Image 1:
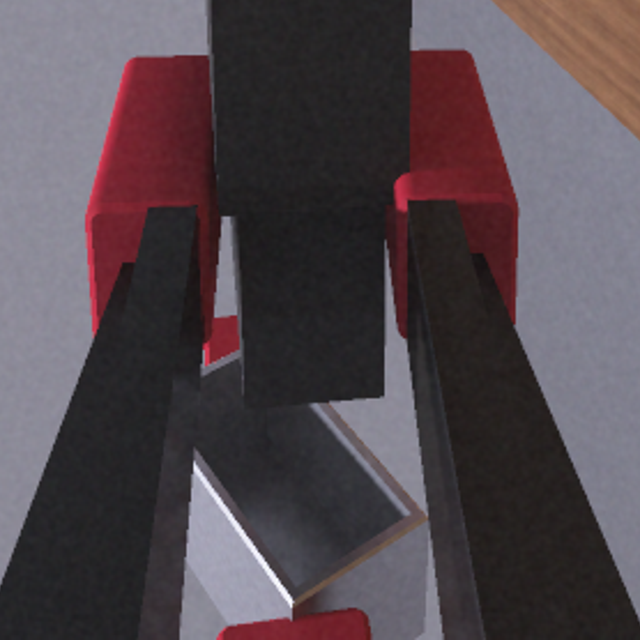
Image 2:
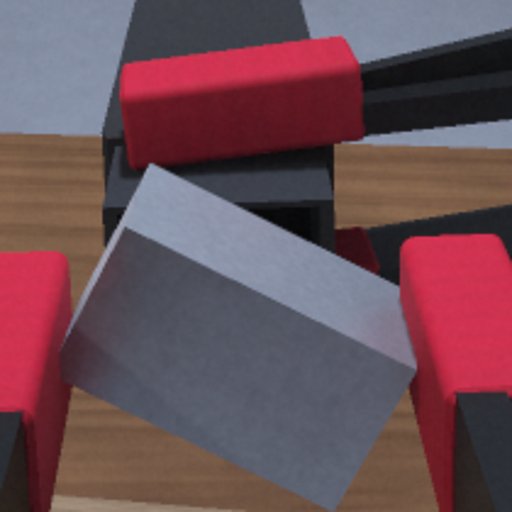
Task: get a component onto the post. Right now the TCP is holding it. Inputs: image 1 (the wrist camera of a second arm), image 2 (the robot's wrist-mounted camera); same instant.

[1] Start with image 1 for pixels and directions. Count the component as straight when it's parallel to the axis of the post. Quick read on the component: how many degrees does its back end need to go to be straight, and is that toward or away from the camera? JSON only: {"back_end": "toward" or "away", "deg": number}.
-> {"back_end": "toward", "deg": 5}
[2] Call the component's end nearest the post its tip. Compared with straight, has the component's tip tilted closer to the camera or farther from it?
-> Closer to the camera.
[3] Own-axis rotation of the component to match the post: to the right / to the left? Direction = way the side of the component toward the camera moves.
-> Left
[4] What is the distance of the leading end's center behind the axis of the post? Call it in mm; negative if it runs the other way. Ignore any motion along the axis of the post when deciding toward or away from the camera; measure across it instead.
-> -2.3
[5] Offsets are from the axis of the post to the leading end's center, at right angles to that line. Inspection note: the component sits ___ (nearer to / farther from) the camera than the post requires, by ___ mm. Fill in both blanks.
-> Nearer to, 2.3 mm
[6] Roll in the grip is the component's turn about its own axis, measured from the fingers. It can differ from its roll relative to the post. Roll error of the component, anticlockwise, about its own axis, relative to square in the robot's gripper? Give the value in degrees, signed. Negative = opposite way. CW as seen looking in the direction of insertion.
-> -28
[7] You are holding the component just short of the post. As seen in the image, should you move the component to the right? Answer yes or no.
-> Yes
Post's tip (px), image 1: (301, 310)
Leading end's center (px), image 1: (279, 453)
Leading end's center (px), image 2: (244, 292)
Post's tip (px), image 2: (220, 257)
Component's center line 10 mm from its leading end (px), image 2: (235, 345)
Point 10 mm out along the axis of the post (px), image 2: (220, 302)
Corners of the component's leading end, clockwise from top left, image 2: (150, 161), (409, 290), (335, 417), (82, 294)
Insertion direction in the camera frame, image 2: [-0.04, -0.22, 0.97]
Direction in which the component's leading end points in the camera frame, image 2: [0.05, -0.23, 0.97]
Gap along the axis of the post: 13.2 mm
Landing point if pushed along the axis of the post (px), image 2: (241, 234)
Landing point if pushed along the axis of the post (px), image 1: (276, 329)
